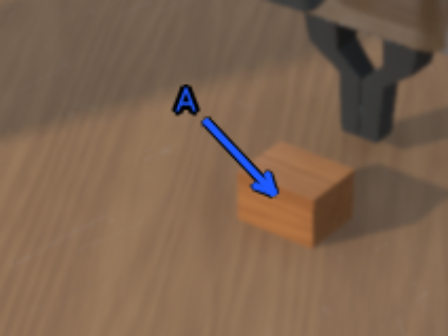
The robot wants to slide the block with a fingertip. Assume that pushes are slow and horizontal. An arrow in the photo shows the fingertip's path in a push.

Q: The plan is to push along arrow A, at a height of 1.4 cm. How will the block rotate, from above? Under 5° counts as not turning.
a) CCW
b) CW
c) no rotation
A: a
